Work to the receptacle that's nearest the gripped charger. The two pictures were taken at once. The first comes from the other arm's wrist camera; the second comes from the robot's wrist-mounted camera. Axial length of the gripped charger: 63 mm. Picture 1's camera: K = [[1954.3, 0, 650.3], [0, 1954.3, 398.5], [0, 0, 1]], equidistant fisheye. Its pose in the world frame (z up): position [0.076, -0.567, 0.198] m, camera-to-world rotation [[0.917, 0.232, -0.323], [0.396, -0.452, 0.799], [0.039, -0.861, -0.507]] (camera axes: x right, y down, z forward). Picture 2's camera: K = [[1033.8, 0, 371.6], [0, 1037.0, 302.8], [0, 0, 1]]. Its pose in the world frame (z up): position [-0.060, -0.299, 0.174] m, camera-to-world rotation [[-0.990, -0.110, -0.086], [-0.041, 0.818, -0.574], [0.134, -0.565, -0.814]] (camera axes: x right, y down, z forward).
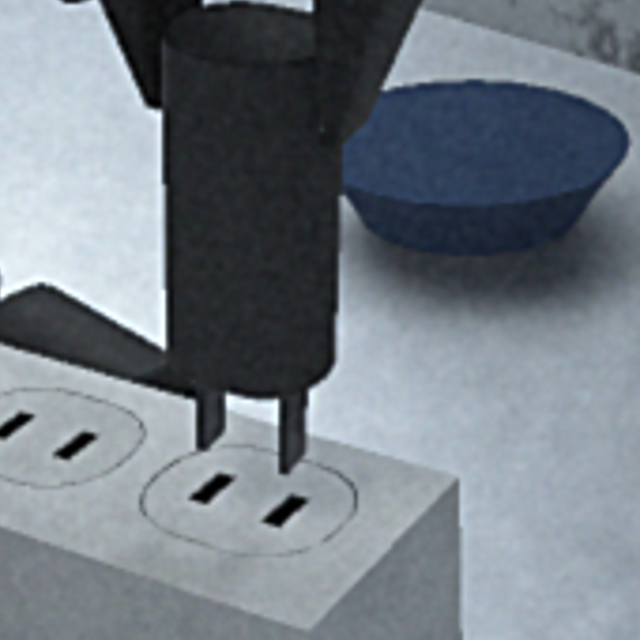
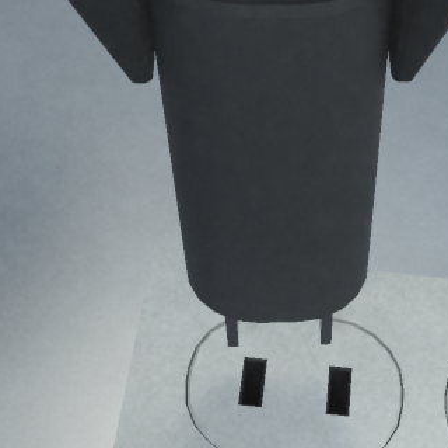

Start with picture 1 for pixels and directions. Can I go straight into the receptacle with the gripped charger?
Not yet. Swing the gripped charger's rear end 3.4° left and 2.6° away from the camera, pivoting on its bottom. Twist it 6.4° clockwise, as seen from its rear end. Move the gripped charger 1.0 mm left and 4.4 mm away from the camera. Then guide it straight in.
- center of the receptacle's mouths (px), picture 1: [248, 499]
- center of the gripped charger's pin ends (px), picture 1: [251, 453]
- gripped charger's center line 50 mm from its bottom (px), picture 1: [253, 126]
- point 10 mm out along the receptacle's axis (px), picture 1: [243, 440]
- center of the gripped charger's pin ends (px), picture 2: [279, 328]
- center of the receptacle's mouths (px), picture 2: [296, 386]
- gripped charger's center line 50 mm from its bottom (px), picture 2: [272, 51]
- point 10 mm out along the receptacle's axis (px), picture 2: [301, 350]
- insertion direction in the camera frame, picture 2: [-0.13, 0.56, 0.81]
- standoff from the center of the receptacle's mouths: 10.4 mm
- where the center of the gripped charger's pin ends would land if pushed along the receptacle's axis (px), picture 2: [275, 366]
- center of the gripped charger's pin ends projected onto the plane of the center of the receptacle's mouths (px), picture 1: [256, 515]

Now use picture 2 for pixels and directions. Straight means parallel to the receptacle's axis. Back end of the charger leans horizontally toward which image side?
Left

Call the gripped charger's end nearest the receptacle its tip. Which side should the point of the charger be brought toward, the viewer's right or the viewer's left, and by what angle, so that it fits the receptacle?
The viewer's left, 4.3°

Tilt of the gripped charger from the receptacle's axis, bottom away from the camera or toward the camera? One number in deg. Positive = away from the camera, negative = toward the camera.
0.0
